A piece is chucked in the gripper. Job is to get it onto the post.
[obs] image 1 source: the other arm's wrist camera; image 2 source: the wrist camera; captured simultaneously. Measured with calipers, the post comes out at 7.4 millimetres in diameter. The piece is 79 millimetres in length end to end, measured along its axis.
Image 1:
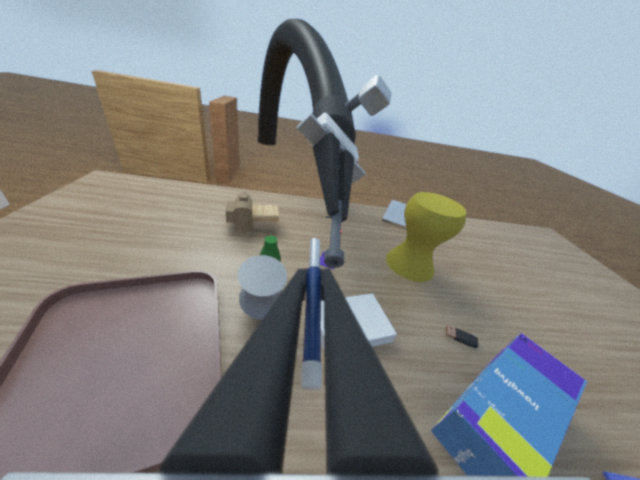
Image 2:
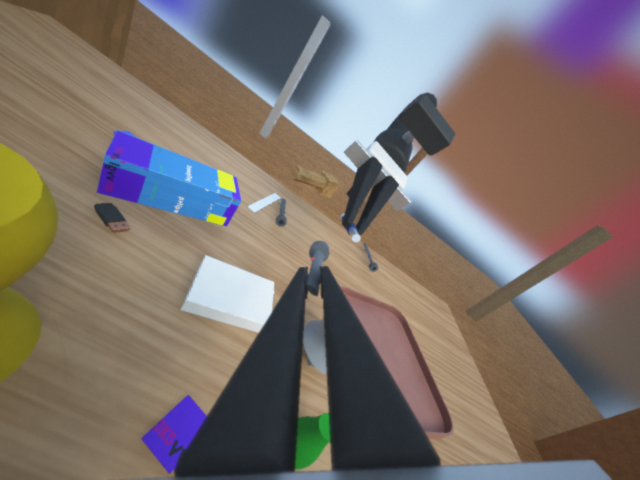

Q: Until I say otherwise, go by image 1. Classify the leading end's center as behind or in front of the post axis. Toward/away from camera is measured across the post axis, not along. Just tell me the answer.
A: Behind
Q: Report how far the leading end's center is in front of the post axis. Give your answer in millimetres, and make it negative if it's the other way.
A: -30.2
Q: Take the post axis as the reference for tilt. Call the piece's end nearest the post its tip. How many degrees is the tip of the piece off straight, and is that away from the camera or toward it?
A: 2°, toward the camera
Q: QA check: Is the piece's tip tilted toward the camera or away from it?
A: The tip is tilted 2° toward the camera.
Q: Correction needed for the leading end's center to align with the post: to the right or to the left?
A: Left
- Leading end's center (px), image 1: (334, 262)
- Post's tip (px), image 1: (314, 241)
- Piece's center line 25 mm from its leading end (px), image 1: (335, 239)
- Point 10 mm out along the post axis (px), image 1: (315, 231)
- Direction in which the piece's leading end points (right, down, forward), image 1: [-0.08, 0.75, -0.66]
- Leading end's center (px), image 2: (319, 250)
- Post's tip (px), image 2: (356, 238)
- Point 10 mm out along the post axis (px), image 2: (358, 241)
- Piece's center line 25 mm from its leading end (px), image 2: (318, 259)
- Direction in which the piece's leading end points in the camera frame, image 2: [0.05, -0.25, 0.97]
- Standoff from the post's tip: 2.5 mm
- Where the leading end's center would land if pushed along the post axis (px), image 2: (319, 249)
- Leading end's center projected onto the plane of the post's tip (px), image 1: (334, 264)
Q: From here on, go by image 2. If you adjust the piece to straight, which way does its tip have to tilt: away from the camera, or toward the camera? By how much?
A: Toward the camera, 3 degrees
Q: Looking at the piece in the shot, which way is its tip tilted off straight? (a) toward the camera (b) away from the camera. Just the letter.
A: b
